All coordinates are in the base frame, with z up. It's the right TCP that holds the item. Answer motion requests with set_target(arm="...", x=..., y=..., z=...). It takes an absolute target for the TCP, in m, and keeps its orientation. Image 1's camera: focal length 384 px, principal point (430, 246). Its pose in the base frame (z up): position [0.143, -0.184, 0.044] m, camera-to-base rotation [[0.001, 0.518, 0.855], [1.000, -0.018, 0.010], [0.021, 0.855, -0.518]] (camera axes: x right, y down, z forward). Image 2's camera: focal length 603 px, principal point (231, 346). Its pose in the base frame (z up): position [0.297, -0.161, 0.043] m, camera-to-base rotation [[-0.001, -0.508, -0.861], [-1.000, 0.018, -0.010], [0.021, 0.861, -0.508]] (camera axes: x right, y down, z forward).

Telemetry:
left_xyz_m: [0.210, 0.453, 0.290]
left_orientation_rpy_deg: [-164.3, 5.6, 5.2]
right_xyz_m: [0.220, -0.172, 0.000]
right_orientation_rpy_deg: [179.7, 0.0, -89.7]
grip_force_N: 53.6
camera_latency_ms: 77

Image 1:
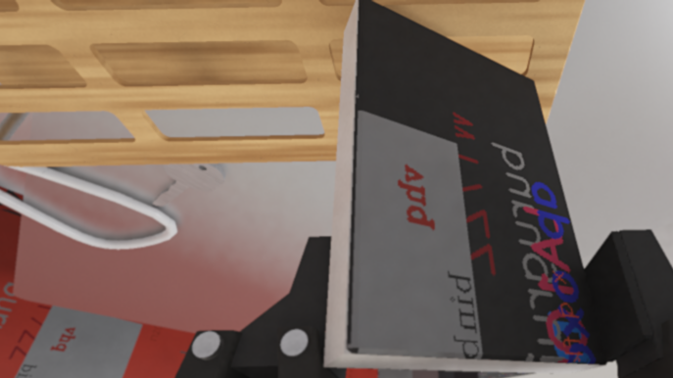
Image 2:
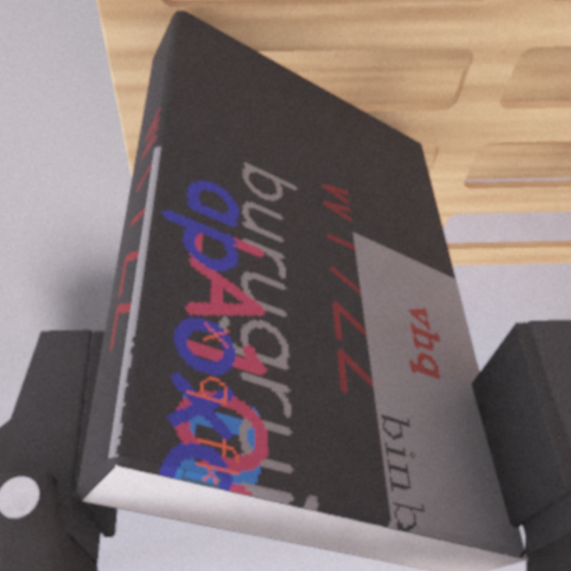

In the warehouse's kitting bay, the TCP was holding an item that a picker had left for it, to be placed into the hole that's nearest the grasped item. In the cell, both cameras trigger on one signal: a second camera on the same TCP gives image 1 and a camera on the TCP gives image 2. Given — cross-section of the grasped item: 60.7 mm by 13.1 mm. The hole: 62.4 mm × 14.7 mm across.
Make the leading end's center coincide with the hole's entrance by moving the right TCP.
set_target(arm="right", x=0.223, y=-0.177, z=-0.004)
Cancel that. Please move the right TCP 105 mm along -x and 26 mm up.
set_target(arm="right", x=0.115, y=-0.172, z=0.026)
